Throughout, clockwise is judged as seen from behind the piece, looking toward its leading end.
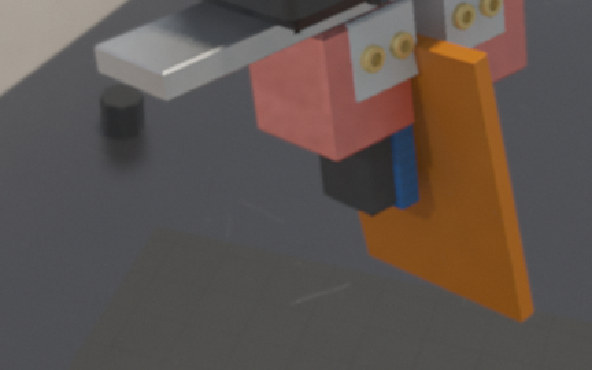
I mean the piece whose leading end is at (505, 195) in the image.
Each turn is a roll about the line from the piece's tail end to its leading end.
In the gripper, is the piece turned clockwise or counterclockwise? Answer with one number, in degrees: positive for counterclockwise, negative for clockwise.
-8

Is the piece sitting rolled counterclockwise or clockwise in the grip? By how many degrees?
Clockwise, 8°

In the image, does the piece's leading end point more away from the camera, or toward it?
Toward
